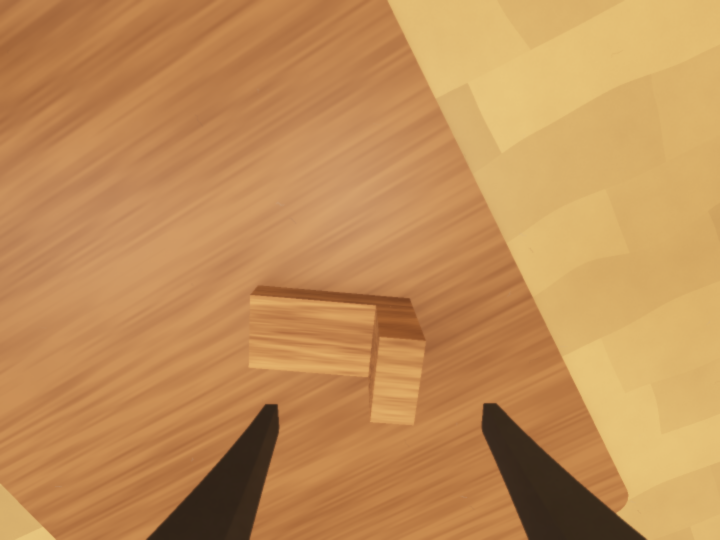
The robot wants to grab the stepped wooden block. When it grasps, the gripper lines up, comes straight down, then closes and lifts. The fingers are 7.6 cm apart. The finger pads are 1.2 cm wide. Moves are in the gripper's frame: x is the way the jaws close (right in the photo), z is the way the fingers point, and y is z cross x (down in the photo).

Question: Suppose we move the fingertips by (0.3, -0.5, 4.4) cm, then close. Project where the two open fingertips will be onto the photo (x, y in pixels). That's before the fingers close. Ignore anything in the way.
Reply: (301, 350) and (461, 349)

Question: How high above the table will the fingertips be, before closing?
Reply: 3.9 cm

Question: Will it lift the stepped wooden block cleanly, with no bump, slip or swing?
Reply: Yes
